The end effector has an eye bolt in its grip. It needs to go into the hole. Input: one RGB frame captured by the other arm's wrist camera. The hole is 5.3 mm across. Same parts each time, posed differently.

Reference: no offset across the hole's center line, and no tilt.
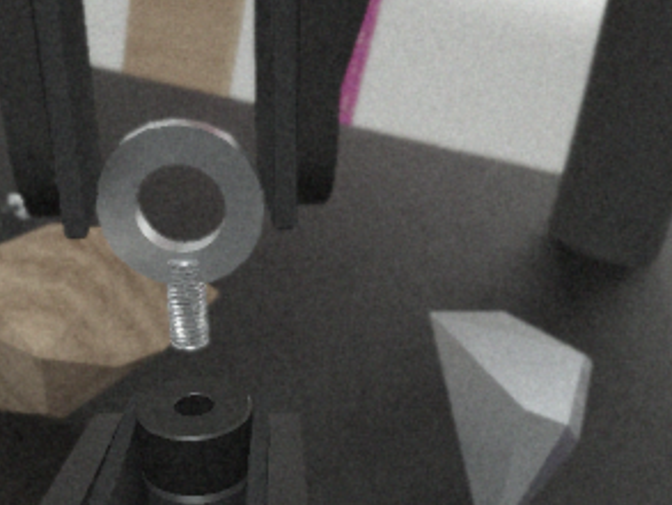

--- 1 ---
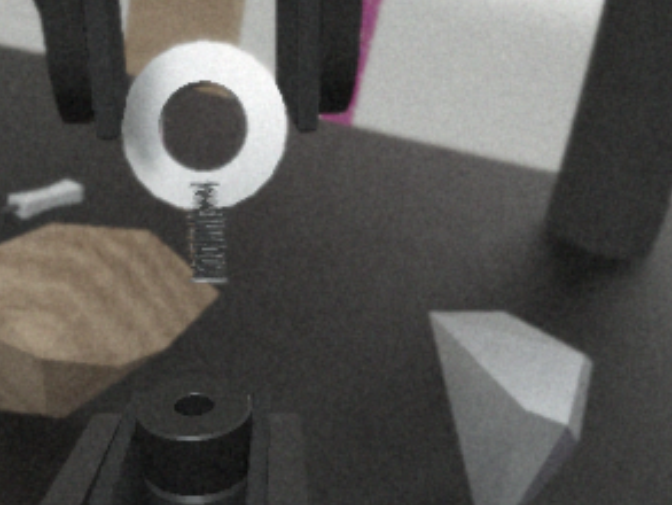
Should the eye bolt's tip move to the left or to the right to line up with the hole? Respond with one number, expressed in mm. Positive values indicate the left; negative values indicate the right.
2.7
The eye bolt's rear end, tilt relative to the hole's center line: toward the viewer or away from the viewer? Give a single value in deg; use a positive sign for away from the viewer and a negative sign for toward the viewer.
26
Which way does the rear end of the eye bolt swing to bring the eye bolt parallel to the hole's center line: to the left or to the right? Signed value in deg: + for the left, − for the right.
2

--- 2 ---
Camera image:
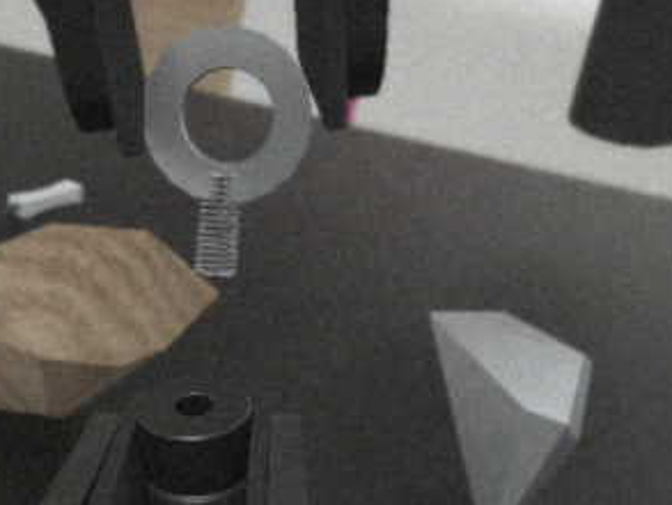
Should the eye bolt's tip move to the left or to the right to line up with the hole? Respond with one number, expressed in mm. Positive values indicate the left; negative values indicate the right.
3.6
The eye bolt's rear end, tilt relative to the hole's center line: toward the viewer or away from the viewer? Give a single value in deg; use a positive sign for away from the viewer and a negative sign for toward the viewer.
15
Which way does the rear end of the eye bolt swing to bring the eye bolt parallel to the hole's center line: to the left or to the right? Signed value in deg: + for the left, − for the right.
7

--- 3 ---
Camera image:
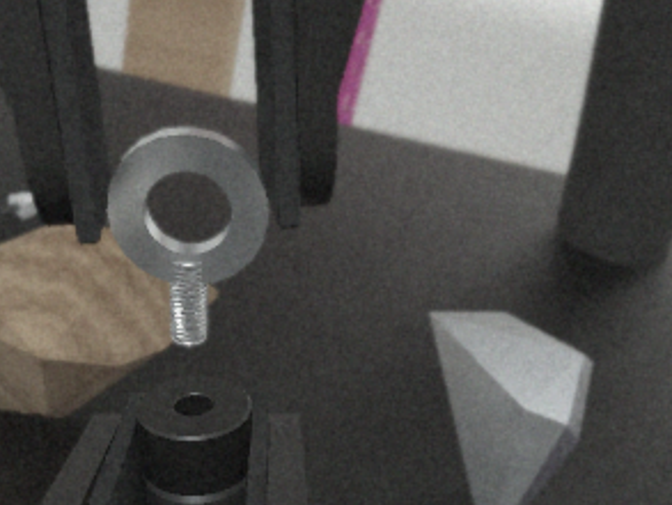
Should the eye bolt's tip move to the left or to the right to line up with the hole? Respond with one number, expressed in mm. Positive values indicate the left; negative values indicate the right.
-0.1
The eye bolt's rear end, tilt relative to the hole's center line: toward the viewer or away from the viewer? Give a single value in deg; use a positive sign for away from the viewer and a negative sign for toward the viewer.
-3
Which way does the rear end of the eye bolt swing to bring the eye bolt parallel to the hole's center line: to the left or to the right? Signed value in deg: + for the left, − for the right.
3

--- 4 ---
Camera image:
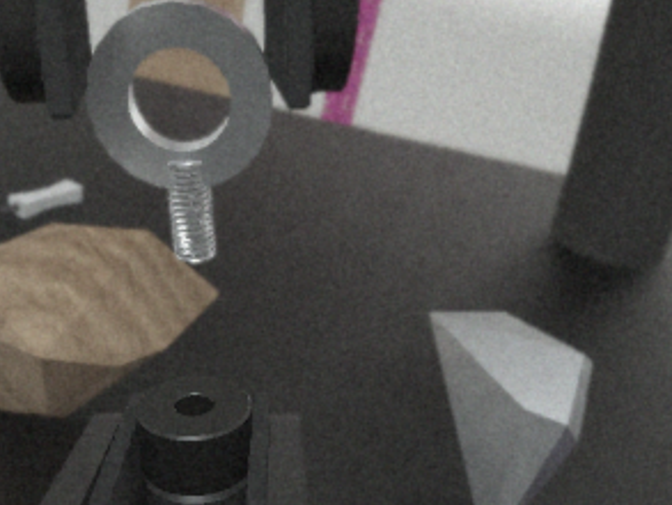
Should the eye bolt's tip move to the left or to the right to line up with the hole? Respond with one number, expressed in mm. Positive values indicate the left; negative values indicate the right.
1.3
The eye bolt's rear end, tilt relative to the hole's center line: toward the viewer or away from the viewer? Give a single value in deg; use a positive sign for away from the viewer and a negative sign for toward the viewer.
-3
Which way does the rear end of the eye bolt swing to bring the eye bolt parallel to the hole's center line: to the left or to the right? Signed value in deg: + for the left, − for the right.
-2

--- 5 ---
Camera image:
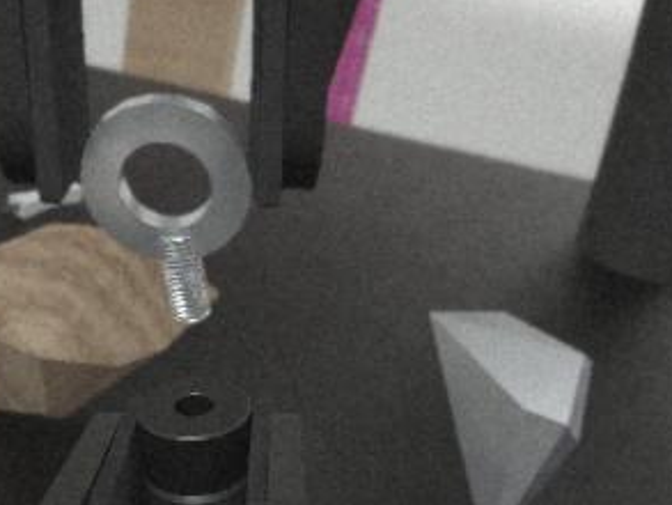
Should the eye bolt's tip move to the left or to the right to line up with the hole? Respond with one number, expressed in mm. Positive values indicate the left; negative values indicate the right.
0.5
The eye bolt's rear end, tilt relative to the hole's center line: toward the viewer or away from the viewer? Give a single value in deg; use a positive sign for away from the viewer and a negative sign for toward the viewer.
-6
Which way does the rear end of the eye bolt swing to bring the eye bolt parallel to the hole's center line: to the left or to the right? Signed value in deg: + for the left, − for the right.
-6

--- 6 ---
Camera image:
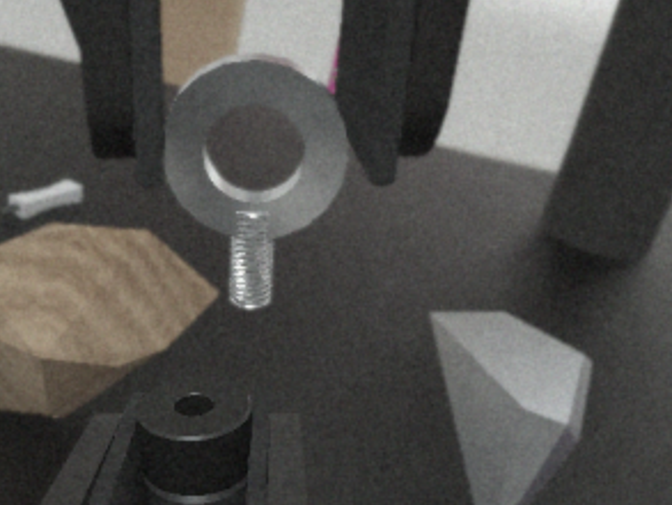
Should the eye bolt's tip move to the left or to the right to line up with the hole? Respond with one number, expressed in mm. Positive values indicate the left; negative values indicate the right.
7.7
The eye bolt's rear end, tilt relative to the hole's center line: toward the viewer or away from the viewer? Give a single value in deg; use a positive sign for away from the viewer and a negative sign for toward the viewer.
-5
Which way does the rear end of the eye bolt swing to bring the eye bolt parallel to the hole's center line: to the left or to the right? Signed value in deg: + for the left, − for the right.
2
